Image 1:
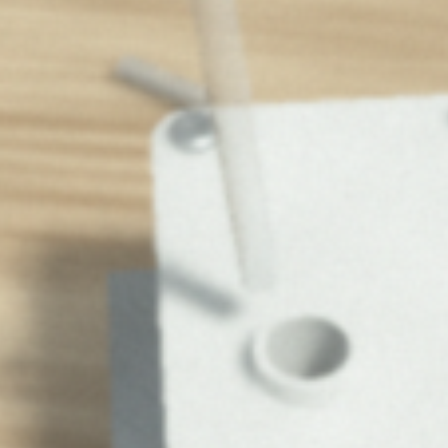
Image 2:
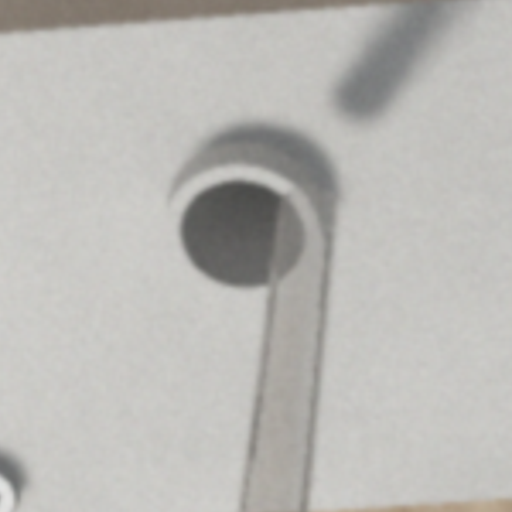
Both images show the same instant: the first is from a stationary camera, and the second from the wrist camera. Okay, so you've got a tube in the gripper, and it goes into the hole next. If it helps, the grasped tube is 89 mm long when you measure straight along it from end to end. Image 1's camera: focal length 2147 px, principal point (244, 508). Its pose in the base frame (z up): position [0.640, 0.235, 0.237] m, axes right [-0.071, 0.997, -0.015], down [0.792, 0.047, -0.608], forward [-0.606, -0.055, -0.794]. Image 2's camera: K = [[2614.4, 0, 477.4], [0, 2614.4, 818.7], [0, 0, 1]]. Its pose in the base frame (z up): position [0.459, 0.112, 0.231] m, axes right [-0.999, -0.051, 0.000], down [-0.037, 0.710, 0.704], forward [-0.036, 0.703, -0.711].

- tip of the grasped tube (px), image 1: (260, 279)
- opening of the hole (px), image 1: (307, 347)
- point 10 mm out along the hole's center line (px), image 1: (308, 288)
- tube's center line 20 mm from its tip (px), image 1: (238, 153)
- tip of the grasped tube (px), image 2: (308, 210)
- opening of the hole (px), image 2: (242, 235)
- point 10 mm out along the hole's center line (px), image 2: (234, 305)
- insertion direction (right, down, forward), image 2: [0.00, -0.70, 0.71]
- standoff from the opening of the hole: 5.4 mm
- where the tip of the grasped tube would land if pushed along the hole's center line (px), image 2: (311, 174)
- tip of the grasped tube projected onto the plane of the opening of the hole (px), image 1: (261, 310)
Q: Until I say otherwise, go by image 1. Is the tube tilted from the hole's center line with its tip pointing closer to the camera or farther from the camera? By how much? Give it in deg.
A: 0°
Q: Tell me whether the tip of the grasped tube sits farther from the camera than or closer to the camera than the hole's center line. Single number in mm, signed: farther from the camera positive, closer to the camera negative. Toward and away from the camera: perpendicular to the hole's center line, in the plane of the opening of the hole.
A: 5.9
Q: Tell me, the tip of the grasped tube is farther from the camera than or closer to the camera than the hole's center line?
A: farther
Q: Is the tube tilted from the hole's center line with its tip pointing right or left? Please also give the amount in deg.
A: 6° right
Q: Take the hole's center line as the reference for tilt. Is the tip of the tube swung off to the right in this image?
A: Yes.
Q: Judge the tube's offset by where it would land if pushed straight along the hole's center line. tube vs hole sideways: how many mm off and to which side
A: 5.5 mm, left
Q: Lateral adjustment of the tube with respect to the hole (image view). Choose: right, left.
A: Right
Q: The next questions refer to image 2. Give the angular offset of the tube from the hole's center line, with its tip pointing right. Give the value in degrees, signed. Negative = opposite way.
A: 1
